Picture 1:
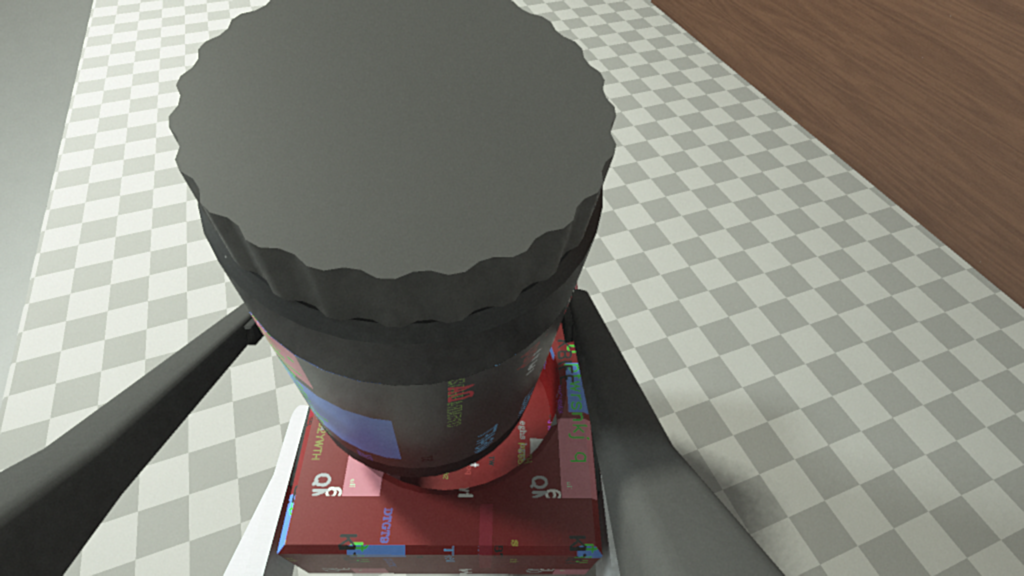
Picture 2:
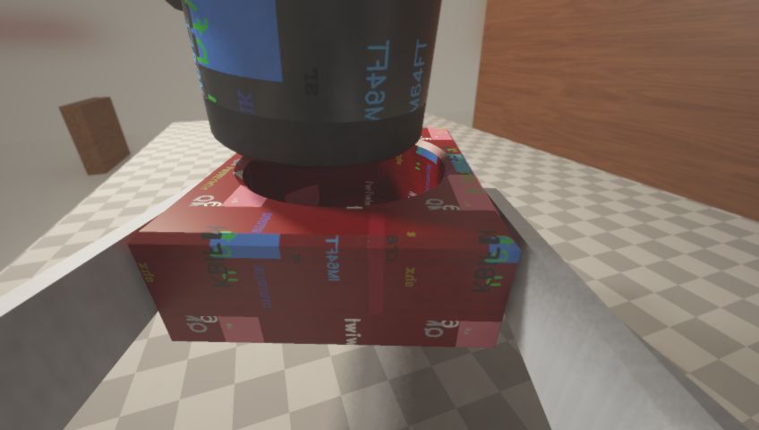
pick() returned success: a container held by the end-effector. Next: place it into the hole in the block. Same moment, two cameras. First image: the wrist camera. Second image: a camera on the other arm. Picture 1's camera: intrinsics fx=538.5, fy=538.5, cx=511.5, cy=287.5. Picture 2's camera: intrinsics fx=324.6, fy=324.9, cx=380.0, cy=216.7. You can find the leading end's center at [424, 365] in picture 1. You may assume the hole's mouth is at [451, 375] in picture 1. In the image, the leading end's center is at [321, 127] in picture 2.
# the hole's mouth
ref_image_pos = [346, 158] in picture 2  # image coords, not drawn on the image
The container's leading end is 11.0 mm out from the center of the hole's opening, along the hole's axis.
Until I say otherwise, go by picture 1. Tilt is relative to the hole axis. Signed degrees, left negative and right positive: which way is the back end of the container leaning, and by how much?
+3°

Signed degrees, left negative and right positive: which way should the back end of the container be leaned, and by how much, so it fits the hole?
-3°

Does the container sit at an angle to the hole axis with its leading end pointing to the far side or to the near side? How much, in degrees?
5° to the far side

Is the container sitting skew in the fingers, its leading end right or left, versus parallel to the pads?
Left

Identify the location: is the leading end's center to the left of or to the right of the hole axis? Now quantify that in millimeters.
7.5 mm left

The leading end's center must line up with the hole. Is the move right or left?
Right
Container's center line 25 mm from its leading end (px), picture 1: [422, 326]
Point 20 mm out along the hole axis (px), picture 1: [448, 343]
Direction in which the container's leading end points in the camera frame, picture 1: [-0.11, 0.52, 0.85]
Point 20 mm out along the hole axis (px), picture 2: [343, 97]
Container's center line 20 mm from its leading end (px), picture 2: [319, 60]
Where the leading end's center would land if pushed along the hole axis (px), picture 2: [324, 160]
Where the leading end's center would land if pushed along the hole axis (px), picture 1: [428, 382]

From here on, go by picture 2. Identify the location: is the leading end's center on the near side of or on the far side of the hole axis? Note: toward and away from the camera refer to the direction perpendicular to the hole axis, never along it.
Near side
